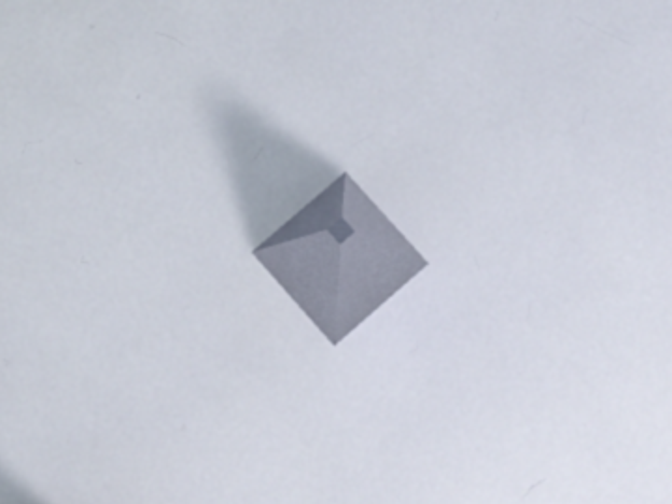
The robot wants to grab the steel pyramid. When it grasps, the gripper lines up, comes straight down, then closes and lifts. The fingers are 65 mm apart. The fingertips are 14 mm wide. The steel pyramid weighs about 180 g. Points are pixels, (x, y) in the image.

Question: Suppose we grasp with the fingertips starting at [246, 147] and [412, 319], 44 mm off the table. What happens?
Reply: The fingers miss it, and close on air.
